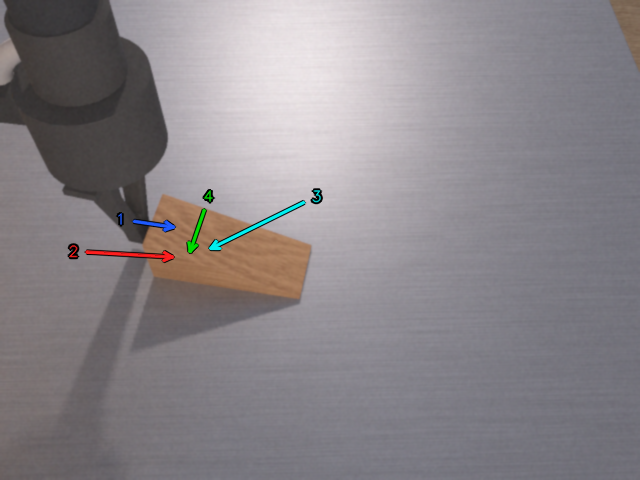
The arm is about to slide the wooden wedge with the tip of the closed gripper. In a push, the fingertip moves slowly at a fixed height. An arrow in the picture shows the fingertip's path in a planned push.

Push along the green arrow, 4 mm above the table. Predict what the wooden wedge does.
It slides, and turns counterclockwise by about 30° (seen from above).
